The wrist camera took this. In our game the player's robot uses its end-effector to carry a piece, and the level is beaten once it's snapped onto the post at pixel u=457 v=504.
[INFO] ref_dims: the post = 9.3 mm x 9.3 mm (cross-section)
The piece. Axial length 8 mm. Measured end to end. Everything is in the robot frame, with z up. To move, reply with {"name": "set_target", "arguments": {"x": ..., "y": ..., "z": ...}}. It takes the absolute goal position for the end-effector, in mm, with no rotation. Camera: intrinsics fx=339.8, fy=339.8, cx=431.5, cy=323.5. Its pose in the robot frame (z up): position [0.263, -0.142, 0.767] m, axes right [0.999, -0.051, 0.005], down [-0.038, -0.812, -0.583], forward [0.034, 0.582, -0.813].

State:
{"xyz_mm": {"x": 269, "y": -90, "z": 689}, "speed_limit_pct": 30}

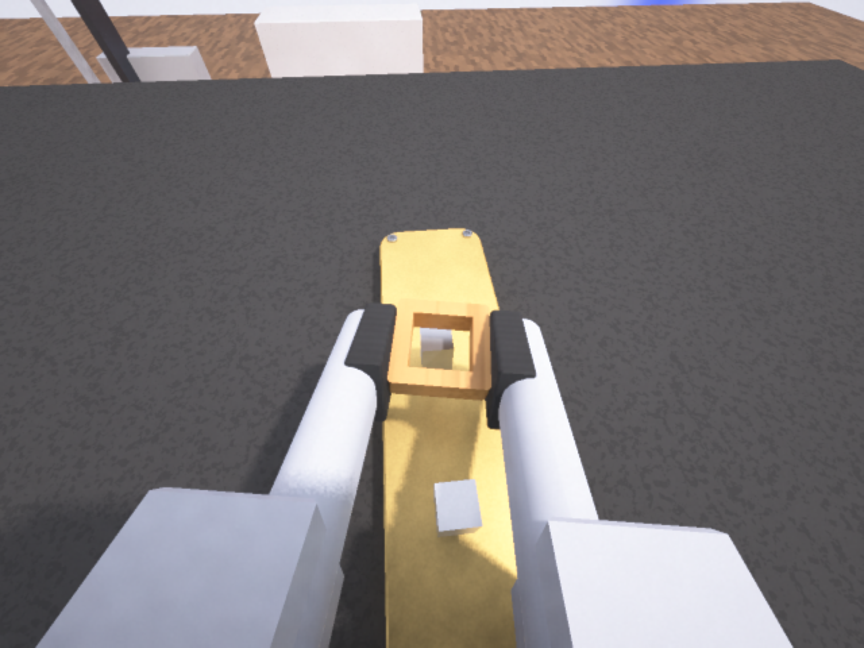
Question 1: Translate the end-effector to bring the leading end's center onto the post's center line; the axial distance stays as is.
{"name": "set_target", "arguments": {"x": 271, "y": -125, "z": 689}}

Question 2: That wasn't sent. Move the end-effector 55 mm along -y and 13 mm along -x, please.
{"name": "set_target", "arguments": {"x": 256, "y": -145, "z": 689}}
